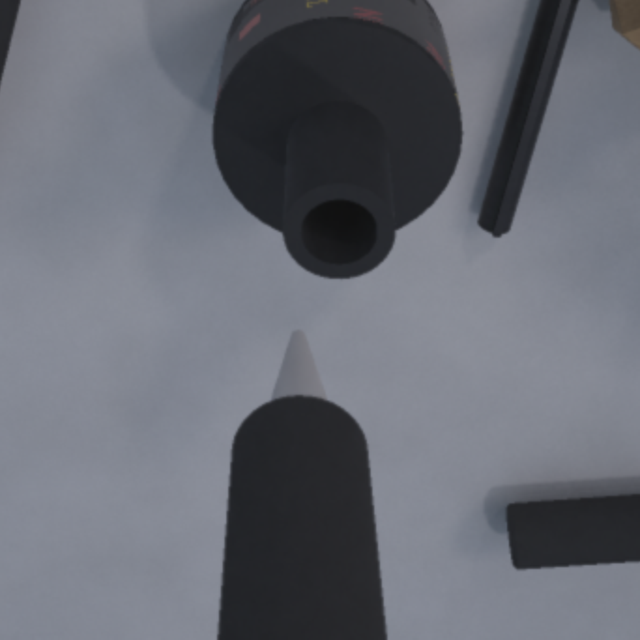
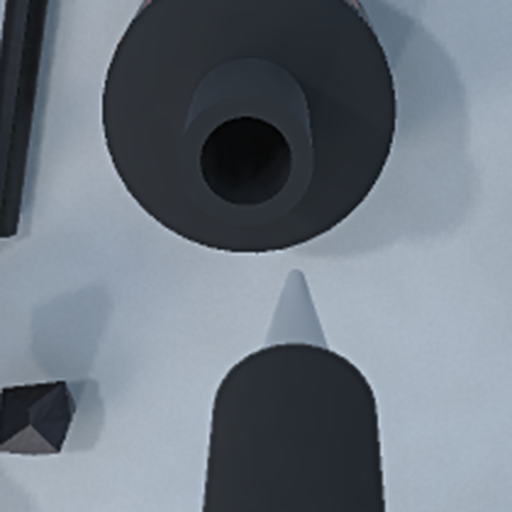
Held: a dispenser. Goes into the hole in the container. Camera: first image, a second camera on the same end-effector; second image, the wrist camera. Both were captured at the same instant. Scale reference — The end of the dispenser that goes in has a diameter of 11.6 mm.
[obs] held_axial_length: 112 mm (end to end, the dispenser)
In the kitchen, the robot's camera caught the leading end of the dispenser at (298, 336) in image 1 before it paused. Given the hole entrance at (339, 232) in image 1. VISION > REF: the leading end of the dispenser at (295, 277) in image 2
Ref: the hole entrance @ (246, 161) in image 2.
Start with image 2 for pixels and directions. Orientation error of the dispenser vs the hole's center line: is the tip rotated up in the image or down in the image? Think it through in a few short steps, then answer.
Tip at (295, 277)
50 mm back along its center line: (294, 503)
If it were straight, that would be at (304, 433)
The difference has a component of 72.5 px down in the image
At about 9.31 px/mm, that's 72.5 / 9.31 = 7.8 mm
Its back end leans asin(7.8 / 50) = 9° that way, so its tip points up in the image
=> Up
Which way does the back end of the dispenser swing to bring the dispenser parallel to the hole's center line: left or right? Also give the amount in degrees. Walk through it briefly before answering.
Tip at (295, 277)
50 mm back along its center line: (294, 503)
If it were straight, that would be at (304, 433)
The difference has a component of 9.5 px left
At about 10.06 px/mm, that's 9.5 / 10.06 = 0.9 mm
Its back end leans asin(0.9 / 50) = 1° that way, so its tip points right
=> Right, 1°
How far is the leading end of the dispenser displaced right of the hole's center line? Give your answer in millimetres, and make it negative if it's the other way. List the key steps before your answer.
Tip at (295, 277), hole at (246, 161)
Gap along the axis ≈ 40.0 mm
Pushed straight in, it lands at (291, 198)
Its miss has a component of 45.4 px right
Scale that way ≈ 6.47 px/mm
Offset = 45.4 / 6.47 = 7.0 mm
=> +7.0
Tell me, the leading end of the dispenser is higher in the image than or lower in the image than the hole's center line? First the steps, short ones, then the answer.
Tip at (295, 277), hole at (246, 161)
Gap along the axis ≈ 40.0 mm
Pushed straight in, it lands at (291, 198)
Its miss has a component of 36.6 px down in the image
Scale that way ≈ 6.24 px/mm
Offset = 36.6 / 6.24 = 5.9 mm
=> Lower
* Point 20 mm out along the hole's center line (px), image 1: (340, 294)
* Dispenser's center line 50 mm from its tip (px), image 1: (300, 530)
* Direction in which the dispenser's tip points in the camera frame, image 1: [0.02, -0.36, 0.93]
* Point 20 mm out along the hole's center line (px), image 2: (244, 194)
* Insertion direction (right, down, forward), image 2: [0.00, -0.21, 0.98]
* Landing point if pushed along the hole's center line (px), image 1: (301, 204)
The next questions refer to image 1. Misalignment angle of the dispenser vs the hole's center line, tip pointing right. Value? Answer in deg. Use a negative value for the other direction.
-1
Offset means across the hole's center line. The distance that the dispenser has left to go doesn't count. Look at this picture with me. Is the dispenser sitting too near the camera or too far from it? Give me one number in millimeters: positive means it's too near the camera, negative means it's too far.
+6.0 mm
